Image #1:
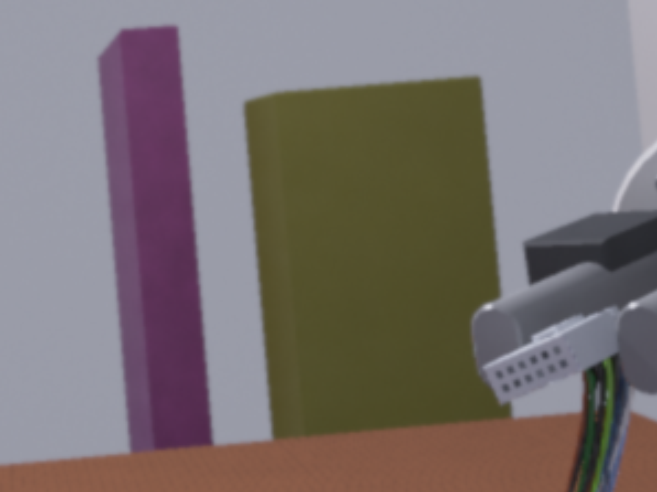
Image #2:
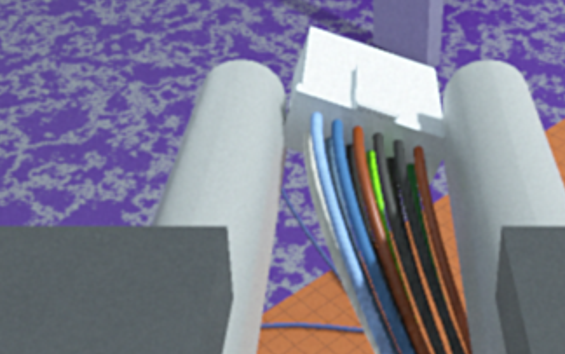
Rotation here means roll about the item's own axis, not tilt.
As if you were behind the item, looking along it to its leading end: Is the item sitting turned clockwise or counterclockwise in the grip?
Clockwise
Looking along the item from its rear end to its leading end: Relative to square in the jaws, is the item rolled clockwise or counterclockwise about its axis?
Clockwise
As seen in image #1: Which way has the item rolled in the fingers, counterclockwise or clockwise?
Counterclockwise
